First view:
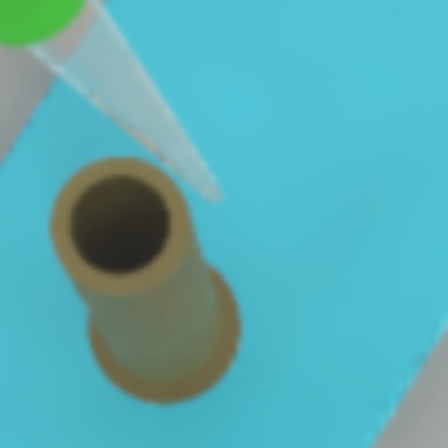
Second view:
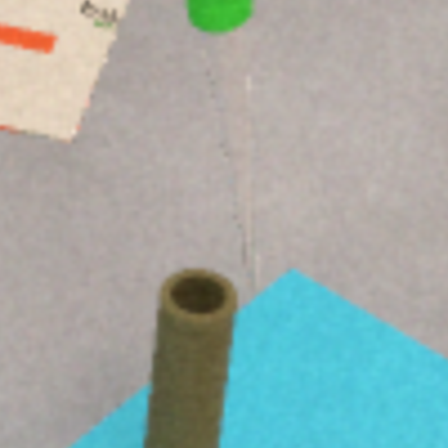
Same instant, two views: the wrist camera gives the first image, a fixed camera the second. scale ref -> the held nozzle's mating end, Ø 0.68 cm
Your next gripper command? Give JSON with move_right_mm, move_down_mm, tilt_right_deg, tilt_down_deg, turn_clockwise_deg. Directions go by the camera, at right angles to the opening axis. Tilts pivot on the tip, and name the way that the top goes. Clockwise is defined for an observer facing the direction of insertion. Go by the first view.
{"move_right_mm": -8.3, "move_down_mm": 1.9, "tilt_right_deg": 11, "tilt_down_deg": 5, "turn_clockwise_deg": 0}
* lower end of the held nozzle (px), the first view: (214, 194)
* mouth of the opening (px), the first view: (119, 224)
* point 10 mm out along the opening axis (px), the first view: (108, 198)
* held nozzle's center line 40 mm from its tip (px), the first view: (68, 28)
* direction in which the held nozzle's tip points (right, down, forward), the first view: [0.45, 0.22, 0.87]
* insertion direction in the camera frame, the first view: [0.26, 0.14, 0.95]
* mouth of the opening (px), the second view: (198, 295)
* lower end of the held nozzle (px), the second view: (253, 285)
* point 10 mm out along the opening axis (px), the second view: (204, 246)
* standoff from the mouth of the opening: 1.5 mm
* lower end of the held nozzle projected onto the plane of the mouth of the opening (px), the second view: (252, 292)
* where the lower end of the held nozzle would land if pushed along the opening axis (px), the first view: (215, 198)
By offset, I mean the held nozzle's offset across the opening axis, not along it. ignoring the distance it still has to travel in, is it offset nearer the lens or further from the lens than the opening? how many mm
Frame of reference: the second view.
further from the lens, 2.0 mm
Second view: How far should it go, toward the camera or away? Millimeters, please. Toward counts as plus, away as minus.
+2.0 mm
